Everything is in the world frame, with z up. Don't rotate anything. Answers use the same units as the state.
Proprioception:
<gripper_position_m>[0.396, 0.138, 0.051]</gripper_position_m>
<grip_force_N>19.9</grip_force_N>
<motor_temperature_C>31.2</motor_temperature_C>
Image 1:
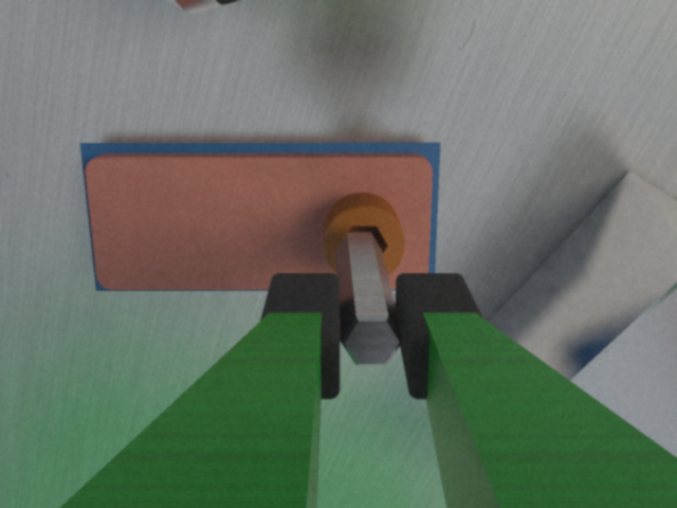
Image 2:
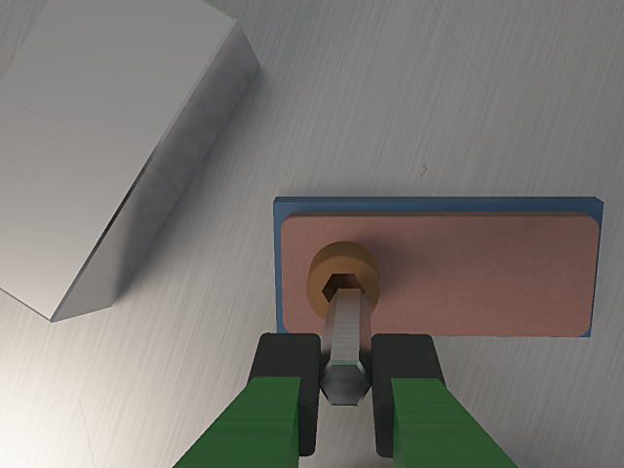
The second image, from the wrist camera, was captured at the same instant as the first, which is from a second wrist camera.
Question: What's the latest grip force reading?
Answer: 19.9 N
